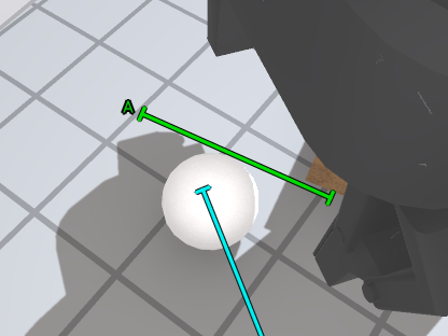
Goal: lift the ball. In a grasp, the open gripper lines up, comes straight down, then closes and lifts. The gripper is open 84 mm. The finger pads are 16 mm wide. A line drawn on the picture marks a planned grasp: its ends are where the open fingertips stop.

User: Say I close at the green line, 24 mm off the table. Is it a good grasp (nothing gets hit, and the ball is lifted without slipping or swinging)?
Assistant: No.
